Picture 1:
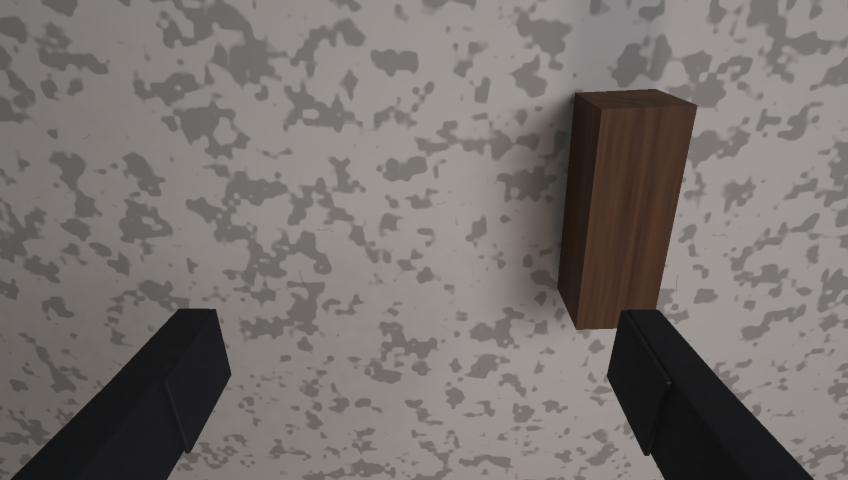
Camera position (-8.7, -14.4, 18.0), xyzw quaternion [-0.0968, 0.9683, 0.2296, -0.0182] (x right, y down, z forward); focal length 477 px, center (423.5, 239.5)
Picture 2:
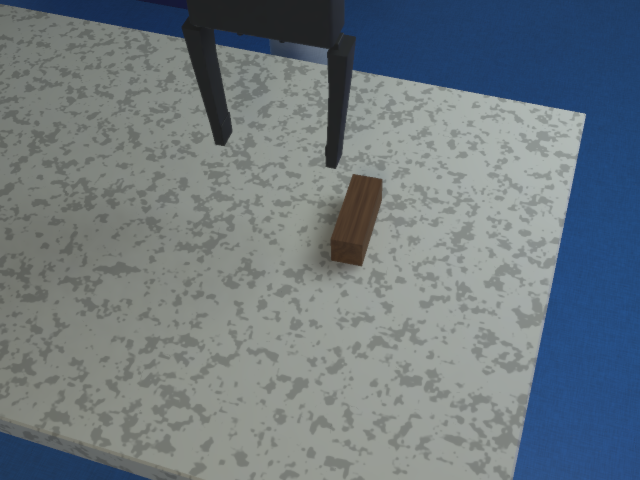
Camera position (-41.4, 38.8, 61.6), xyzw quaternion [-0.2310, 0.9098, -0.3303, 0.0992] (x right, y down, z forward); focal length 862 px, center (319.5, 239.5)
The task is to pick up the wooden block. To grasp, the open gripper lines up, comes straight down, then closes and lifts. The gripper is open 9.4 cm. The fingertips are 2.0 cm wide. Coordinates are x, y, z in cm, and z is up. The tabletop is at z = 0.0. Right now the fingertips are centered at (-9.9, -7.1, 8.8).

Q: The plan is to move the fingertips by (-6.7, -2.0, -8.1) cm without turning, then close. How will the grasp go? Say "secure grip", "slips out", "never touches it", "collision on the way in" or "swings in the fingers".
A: secure grip
